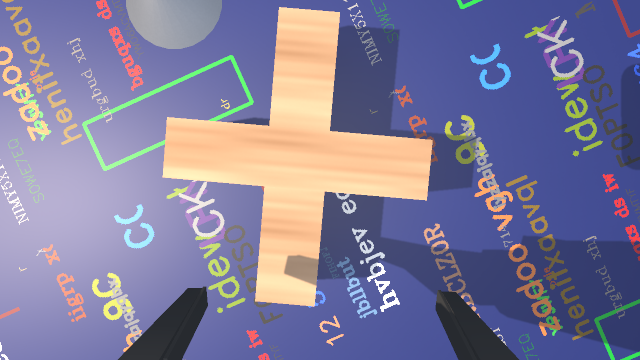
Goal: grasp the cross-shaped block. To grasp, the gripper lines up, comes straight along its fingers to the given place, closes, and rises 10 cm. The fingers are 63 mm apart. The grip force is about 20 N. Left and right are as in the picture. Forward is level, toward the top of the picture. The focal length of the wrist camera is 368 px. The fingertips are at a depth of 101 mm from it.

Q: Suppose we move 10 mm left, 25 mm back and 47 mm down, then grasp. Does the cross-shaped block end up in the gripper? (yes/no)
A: no
